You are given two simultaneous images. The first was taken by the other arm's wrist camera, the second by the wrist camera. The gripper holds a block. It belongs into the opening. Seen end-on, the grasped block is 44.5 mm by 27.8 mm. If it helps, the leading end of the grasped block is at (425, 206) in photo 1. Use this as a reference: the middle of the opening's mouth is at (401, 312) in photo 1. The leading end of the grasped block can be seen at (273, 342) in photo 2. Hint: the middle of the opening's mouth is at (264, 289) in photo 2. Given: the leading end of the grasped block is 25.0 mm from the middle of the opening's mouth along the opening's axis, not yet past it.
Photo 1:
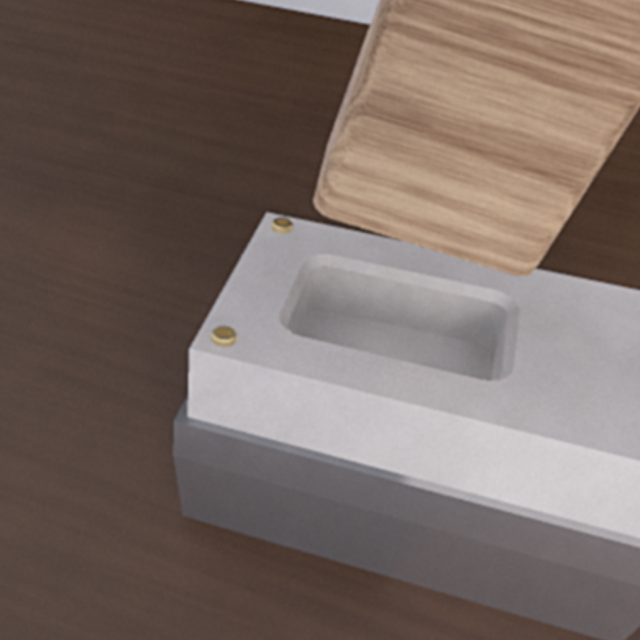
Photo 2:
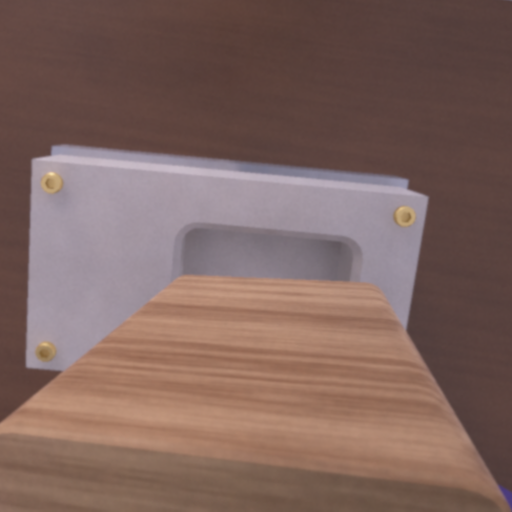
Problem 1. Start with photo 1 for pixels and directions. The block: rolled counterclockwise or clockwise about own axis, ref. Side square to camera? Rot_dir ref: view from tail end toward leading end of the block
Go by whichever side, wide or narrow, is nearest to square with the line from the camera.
Counterclockwise

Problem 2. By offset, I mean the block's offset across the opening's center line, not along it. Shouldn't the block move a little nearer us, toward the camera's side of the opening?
Yes

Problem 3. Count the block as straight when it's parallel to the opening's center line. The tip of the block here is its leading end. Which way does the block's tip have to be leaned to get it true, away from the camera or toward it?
Toward

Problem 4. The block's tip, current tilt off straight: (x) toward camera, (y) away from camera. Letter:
y

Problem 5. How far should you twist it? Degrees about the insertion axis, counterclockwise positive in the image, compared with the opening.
-6

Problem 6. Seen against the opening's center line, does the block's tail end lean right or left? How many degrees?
Right, 11°

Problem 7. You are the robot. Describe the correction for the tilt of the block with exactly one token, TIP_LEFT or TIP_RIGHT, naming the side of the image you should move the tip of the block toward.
TIP_RIGHT
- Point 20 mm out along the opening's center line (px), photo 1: (418, 234)
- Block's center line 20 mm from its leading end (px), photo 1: (466, 122)
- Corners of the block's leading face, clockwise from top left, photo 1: (331, 139), (526, 201), (530, 280), (312, 212)
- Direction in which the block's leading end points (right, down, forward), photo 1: [-0.20, 0.66, 0.72]
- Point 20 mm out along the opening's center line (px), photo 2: (272, 320)
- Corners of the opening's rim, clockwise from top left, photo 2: (182, 228), (357, 244), (342, 347), (174, 331)
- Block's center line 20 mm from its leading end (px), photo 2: (263, 387)
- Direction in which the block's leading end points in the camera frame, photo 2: [0.20, -0.06, 0.98]
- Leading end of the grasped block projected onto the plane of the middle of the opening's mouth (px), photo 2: (263, 298)
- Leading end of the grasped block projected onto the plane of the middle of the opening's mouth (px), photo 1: (403, 305)

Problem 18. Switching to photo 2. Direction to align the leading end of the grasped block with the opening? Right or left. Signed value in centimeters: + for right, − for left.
0.1

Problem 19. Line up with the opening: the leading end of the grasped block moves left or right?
Right

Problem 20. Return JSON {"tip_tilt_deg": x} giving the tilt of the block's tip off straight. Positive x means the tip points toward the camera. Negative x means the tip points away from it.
{"tip_tilt_deg": -8}

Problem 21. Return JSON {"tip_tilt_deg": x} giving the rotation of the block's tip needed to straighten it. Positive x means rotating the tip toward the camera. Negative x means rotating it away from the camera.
{"tip_tilt_deg": 8}
